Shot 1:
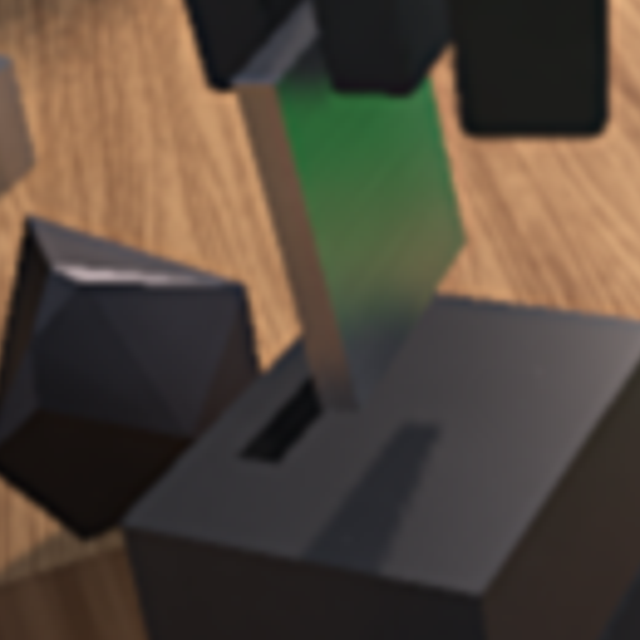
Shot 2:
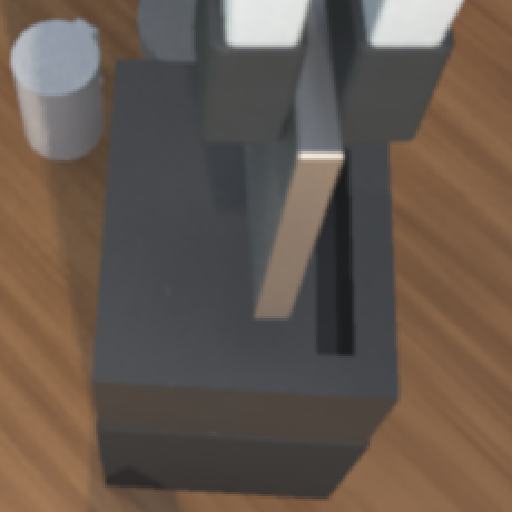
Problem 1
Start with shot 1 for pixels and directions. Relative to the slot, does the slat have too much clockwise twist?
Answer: No.
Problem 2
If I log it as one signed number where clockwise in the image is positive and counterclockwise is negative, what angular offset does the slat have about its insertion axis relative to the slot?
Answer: -3°
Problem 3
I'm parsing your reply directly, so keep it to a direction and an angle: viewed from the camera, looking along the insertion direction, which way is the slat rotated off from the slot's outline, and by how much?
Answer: counterclockwise 3°
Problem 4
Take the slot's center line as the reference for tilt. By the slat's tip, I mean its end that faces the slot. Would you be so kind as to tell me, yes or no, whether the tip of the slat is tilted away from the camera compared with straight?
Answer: Yes
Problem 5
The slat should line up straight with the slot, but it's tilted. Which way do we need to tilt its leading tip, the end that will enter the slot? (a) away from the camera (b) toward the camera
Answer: b
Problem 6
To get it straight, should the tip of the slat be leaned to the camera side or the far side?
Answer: Lean it 4° to the camera side.
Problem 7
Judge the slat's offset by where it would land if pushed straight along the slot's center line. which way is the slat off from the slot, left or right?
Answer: right
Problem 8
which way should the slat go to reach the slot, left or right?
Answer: left
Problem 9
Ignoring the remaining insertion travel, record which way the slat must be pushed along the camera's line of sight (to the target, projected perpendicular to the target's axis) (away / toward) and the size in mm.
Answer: Away, 6.5 mm
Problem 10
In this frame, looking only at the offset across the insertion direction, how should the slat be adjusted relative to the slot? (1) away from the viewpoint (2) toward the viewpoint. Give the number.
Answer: 1
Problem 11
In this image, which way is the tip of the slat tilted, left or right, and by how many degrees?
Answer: Right, 4 degrees
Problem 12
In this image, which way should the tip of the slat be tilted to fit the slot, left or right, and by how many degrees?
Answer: Left, 4 degrees
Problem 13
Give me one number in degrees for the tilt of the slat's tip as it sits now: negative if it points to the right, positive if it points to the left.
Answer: -4°
